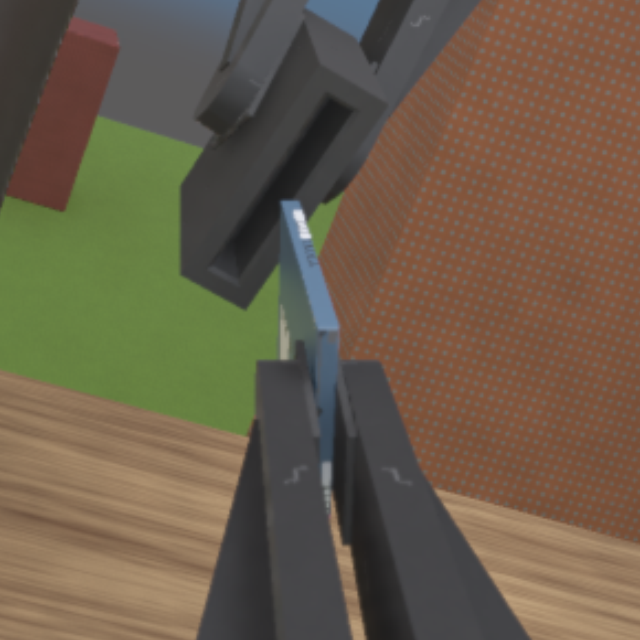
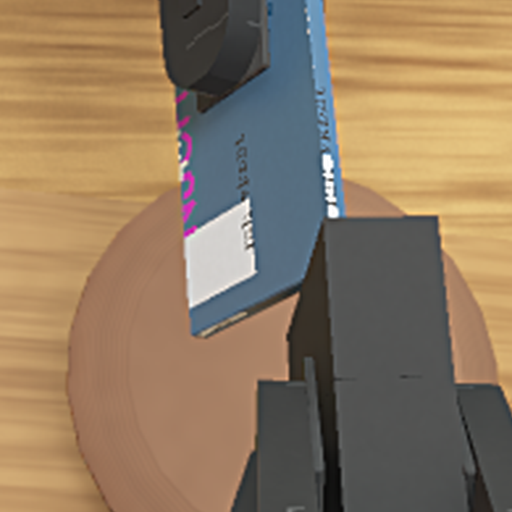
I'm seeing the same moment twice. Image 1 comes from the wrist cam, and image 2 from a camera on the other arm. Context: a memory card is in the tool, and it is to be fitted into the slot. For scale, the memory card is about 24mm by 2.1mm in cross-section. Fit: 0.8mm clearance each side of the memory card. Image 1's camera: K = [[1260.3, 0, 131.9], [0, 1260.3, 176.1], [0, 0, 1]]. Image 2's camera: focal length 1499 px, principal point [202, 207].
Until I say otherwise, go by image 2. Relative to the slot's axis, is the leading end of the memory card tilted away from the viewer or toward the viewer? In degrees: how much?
1.1° away
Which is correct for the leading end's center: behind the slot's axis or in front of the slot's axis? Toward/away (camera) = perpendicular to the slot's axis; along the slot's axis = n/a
Behind
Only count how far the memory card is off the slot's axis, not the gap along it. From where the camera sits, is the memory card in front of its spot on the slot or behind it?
behind
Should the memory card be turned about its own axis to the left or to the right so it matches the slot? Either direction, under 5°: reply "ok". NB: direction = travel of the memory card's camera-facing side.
Left
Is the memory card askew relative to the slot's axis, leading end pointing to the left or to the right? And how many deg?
1.8° right
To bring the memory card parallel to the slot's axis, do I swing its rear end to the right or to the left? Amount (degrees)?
1.8° right
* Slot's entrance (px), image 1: [281, 192]
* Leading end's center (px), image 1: [287, 290]
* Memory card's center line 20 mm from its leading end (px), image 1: [308, 373]
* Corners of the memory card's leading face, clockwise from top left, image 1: [280, 200], [298, 200], [292, 376], [276, 376]
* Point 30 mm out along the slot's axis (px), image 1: [303, 305]
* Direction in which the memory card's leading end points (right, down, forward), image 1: [0.00, -0.36, 0.93]
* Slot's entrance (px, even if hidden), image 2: [354, 281]
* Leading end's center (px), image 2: [266, 304]
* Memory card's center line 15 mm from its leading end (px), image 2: [254, 165]
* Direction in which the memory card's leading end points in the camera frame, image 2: [0.07, 0.93, -0.37]
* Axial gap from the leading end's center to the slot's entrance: 1 mm
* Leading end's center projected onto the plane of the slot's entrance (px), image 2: [267, 317]
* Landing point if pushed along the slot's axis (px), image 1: [286, 285]
